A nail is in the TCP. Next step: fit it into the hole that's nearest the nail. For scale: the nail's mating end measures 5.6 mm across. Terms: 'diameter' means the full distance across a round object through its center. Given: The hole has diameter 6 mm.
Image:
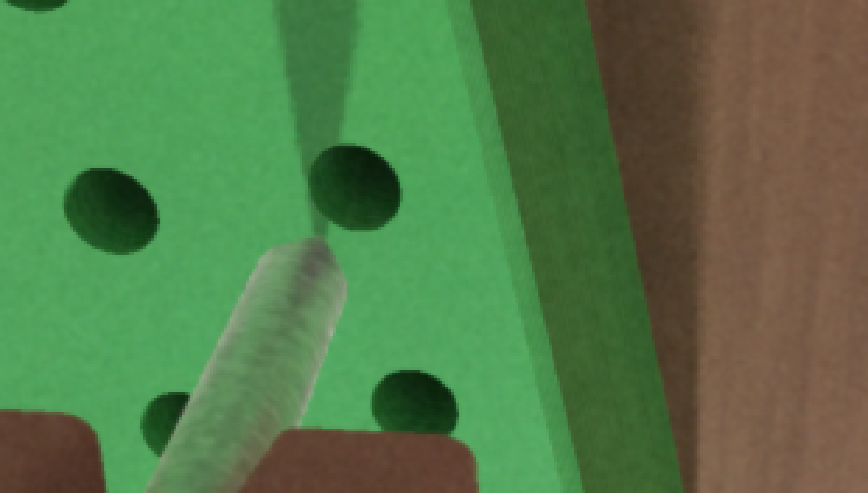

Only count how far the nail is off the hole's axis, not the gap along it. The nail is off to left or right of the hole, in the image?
Left
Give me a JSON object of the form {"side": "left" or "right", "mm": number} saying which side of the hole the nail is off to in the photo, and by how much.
{"side": "left", "mm": 2.9}
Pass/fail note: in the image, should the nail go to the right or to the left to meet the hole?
To the right
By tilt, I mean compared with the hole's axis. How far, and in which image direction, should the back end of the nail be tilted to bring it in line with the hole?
7.5° to the left
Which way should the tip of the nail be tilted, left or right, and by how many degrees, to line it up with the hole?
Right, 7.5 degrees
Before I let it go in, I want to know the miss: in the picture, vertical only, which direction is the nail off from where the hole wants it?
Down
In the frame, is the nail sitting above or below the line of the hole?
Below
